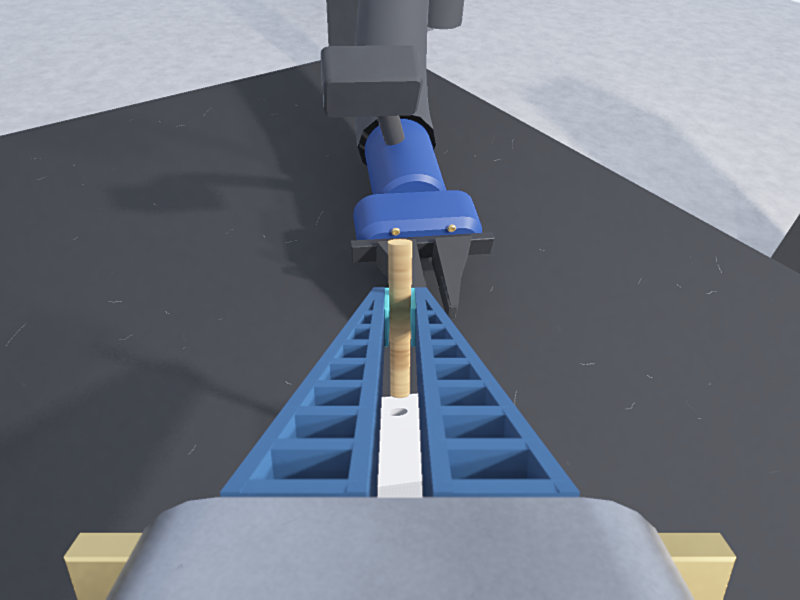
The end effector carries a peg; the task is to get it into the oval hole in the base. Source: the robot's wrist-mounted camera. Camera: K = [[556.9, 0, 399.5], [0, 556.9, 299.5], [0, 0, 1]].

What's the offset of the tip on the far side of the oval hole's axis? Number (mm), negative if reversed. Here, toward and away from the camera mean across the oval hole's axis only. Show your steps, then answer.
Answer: Tip at x=399, y=395, oval hole at x=398, y=411
Gap along the axis ≈ 16.0 mm
Pushed straight in, it lands at x=398, y=416
Its miss has a component of 4.4 px toward the camera
Scale that way ≈ 1.87 px/mm
Offset = 4.4 / 1.87 = 2.4 mm
So: -2.4
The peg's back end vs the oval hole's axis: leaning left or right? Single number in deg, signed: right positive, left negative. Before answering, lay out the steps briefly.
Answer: Tip at x=399, y=395
50 mm back along its center line: x=399, y=310
If it were straight, that would be at x=405, y=314
The difference has a component of 5.6 px left
At about 2.7 px/mm, that's 5.6 / 2.7 = 2.1 mm
Its back end leans asin(2.1 / 50) = 2° that way, so its tip points right
So: -2
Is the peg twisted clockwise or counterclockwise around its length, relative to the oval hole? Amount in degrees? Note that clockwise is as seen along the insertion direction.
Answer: Clockwise, 10°
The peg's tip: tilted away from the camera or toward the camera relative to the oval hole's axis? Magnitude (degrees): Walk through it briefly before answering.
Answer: If it were straight, the peg would be seen about 36° from end-on
It's seen about 38° from end-on
Its back end leans 38 - 36 = 2° away from the camera, so its tip points toward the camera
So: Toward, 2°
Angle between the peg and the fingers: 71°
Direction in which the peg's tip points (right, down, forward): [0.00, 0.74, 0.67]
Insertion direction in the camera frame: [-0.04, 0.71, 0.70]
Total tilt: 3°
